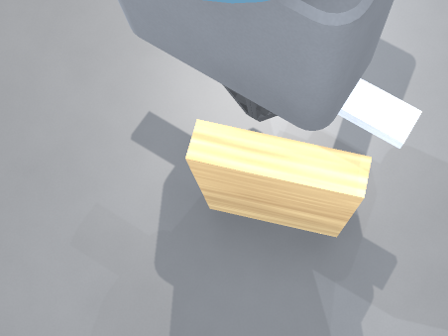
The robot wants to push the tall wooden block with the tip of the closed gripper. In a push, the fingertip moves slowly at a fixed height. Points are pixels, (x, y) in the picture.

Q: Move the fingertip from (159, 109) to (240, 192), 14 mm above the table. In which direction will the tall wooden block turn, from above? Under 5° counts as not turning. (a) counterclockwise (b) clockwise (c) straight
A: a
